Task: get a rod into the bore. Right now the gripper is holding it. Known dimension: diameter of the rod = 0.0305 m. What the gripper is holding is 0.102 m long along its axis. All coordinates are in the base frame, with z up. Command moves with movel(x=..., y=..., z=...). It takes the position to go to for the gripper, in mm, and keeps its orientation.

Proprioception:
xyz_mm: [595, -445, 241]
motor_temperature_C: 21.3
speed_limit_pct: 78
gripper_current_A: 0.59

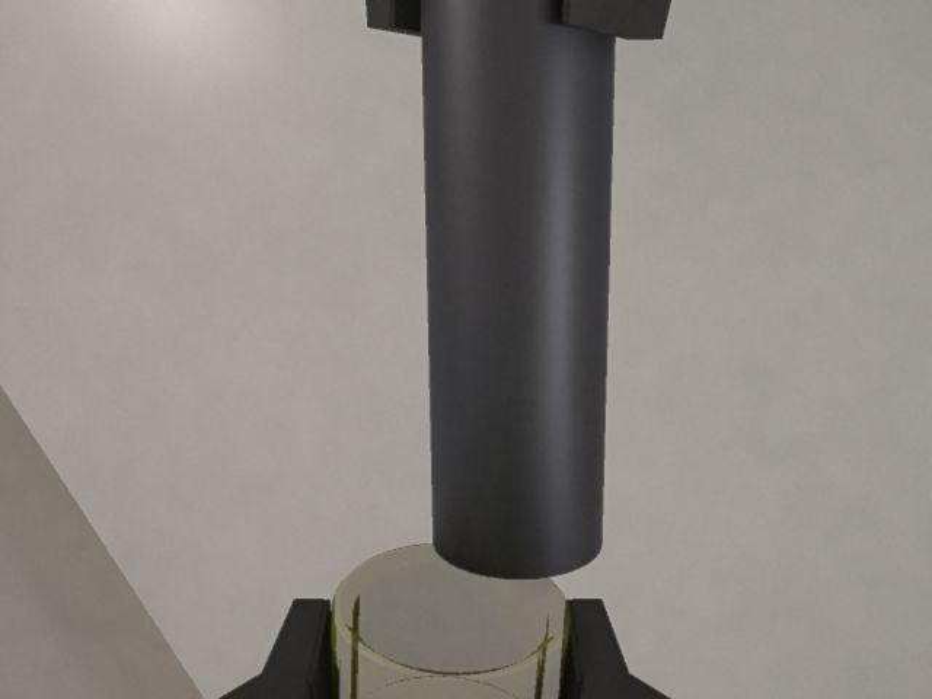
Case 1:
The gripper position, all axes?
[595, -445, 241]
